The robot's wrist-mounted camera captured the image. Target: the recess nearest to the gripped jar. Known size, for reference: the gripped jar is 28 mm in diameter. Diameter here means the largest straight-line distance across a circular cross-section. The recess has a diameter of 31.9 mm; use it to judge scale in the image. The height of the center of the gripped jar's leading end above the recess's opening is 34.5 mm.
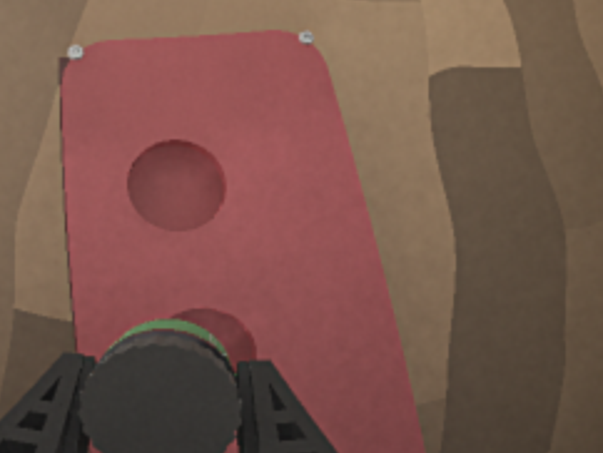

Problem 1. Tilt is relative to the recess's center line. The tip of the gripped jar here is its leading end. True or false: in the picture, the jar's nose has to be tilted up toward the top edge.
False
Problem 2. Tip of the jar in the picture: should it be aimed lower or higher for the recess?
lower
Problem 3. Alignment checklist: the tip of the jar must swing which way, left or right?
left
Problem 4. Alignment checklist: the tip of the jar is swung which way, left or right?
right
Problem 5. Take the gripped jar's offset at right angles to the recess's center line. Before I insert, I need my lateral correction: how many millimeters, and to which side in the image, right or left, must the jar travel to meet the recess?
13.1 mm, right
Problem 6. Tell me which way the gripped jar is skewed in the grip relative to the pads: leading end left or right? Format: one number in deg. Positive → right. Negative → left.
0.0
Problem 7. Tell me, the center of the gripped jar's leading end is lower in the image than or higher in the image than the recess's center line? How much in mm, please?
lower, 1.2 mm
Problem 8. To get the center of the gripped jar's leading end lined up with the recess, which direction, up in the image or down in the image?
up
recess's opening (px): [203, 356]
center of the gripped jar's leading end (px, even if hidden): [169, 370]
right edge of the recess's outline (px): [256, 353]
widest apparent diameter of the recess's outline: 109 px
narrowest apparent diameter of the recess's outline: 95 px
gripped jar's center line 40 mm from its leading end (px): [160, 408]
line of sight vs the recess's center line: 9.5°
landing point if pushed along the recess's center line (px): [157, 359]
